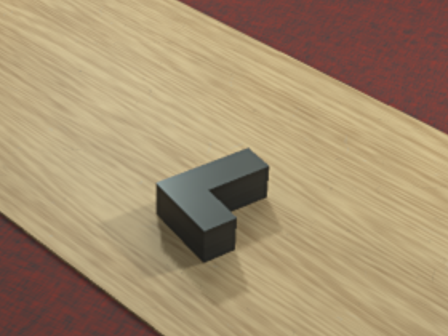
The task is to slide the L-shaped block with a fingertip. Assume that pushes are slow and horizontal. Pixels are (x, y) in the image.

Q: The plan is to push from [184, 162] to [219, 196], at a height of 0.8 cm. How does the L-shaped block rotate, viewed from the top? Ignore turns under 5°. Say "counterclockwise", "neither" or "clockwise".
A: clockwise
